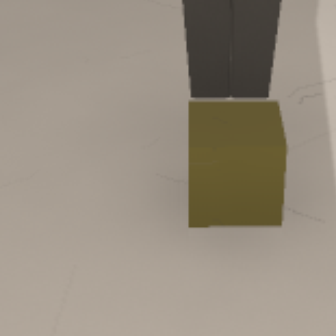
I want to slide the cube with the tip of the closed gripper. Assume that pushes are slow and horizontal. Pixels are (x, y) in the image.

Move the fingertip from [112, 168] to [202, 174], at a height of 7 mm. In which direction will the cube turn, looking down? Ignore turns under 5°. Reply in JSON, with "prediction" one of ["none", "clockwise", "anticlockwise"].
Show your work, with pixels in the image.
In the image, it goes mostly right.
The center of mass is at [234, 162]. Projected to the push's height, it's at [234, 176].
The push's line passes through the center of mass.
Pushing right, through the center of mass, slides it with almost no turn.
Answer: {"prediction": "none"}
